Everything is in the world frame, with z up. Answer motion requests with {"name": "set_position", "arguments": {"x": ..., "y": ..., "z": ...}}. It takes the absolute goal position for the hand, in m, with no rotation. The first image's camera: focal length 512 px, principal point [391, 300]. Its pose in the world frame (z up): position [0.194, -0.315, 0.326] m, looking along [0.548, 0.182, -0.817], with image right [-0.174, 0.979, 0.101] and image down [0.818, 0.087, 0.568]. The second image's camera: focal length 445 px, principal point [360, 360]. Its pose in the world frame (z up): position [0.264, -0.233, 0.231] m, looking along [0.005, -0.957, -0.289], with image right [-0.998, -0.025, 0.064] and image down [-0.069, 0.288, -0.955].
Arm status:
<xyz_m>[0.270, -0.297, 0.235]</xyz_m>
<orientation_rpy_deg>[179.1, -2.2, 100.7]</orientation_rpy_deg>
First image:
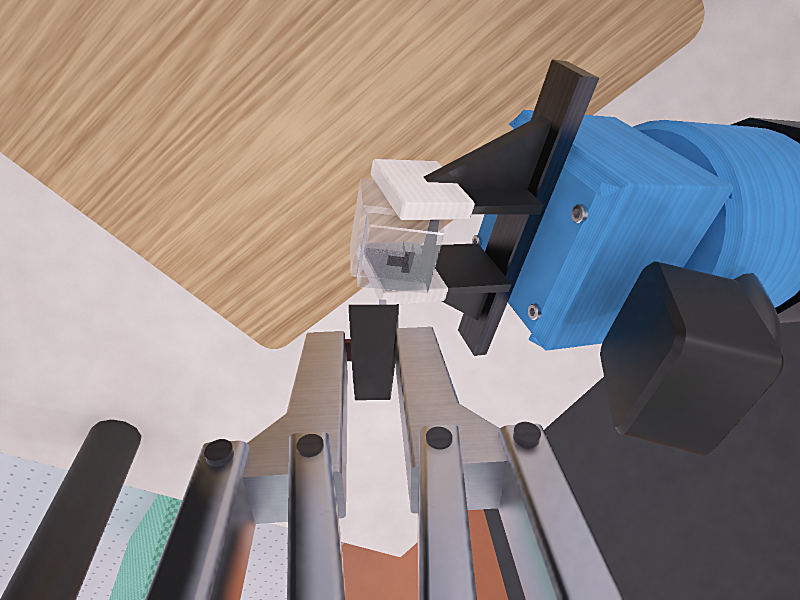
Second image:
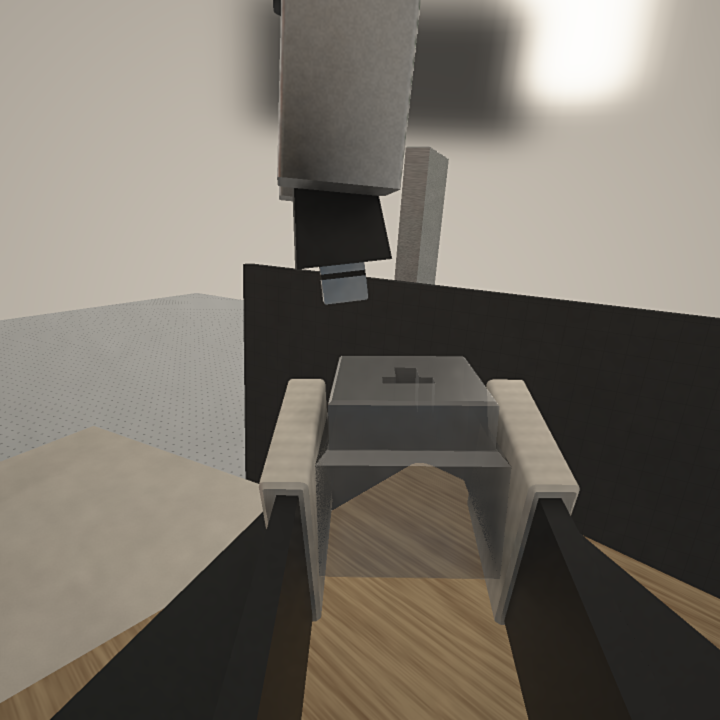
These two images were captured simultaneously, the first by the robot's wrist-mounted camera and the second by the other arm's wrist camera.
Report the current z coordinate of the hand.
0.235
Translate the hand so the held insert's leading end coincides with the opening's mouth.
{"name": "set_position", "arguments": {"x": 0.261, "y": -0.291, "z": 0.227}}
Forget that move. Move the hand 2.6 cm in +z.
{"name": "set_position", "arguments": {"x": 0.270, "y": -0.297, "z": 0.261}}
